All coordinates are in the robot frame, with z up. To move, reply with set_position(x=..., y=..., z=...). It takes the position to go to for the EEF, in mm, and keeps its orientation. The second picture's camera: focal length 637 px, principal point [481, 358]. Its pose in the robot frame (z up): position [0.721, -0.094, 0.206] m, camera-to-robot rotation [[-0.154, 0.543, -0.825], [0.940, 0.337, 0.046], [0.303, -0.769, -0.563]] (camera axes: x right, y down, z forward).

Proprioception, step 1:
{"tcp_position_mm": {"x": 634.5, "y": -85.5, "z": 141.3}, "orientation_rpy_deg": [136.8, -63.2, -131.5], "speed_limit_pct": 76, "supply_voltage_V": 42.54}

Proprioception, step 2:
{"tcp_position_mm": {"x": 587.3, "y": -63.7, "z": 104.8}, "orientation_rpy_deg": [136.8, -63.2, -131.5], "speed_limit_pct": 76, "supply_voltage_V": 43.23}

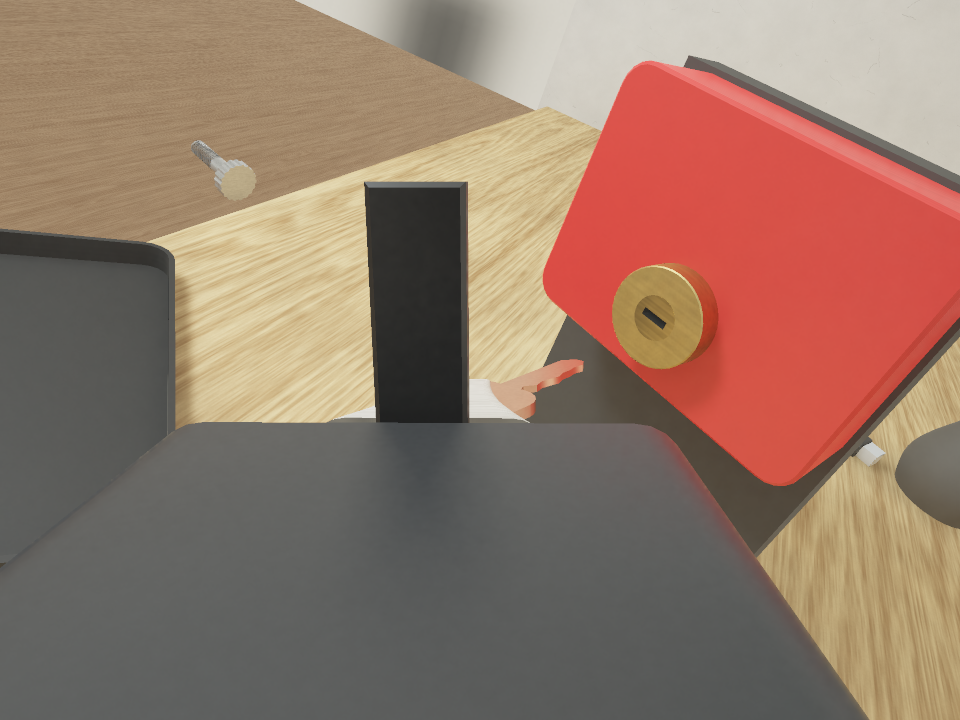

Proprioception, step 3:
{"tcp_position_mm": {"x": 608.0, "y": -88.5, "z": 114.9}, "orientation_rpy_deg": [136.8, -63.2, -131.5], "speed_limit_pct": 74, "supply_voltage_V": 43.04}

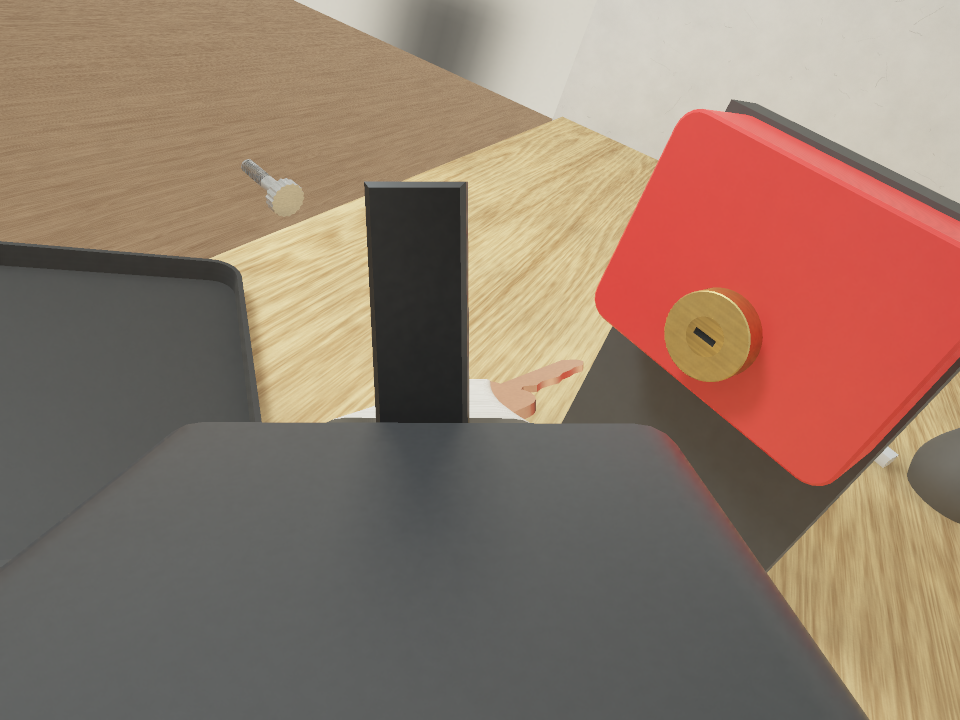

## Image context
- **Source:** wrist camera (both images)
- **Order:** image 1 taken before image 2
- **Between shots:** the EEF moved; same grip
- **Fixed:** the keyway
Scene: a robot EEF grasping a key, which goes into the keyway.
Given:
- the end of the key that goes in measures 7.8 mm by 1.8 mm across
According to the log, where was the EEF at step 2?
{"x": 587.3, "y": -63.7, "z": 104.8}
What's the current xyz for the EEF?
{"x": 608.0, "y": -88.5, "z": 114.9}
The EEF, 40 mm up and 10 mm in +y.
set_position(x=608.0, y=-78.5, z=154.9)
